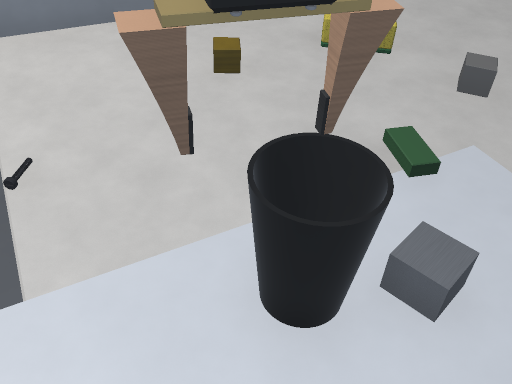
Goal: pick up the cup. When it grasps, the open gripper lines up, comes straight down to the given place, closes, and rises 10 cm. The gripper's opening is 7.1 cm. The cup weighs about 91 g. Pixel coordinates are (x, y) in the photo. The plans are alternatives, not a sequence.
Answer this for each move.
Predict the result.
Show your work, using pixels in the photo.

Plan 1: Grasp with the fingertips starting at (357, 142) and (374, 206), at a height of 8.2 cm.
Way in: a finger hits the cup at (390, 171).
Answer: A finger hits the cup on the way in.

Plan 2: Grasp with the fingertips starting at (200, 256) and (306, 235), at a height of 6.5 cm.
Way in: clear.
The fingers overlap it by 4.9 cm from their tips.
Width at the pads: 0.7 cm
Once gripped, the pads press on it about 5° from head-on.
Weight: about 91 g
Center of mass: (308, 242), 3.9 cm horizontally from the middle of where it's gripped
The pads can hold that.
Answer: It's held firmly, and lifts cleanly.

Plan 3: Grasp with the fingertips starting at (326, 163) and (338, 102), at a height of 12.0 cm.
Way in: clear.
Between the pads: nothing. They close 0.6 cm short of it.
Answer: The fingers miss it, and close on air.

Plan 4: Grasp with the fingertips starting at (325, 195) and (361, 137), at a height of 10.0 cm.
Way in: clear.
The fingers overlap it by 1.3 cm from their tips.
Width at the pads: 0.4 cm
Once gripped, the pads press on it head-on.
Weight: about 91 g
Center of mass: (308, 242), 4.2 cm horizontally from the middle of where it's gripped
The pads can hold that.
Answer: It's held firmly, and lifts cleanly.

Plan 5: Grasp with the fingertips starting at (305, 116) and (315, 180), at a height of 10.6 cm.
Way in: clear.
The fingers overlap it by 0.8 cm from their tips.
Width at the pads: 0.4 cm
Once gripped, the pads press on it head-on.
Weight: about 91 g
Center of mass: (308, 242), 4.2 cm horizontally from the middle of where it's gripped
The pads can hold that.
Answer: It's held firmly, and lifts cleanly.

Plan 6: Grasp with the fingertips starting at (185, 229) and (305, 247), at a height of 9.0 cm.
Way in: a finger hits the cup at (310, 220).
Answer: A finger hits the cup on the way in.
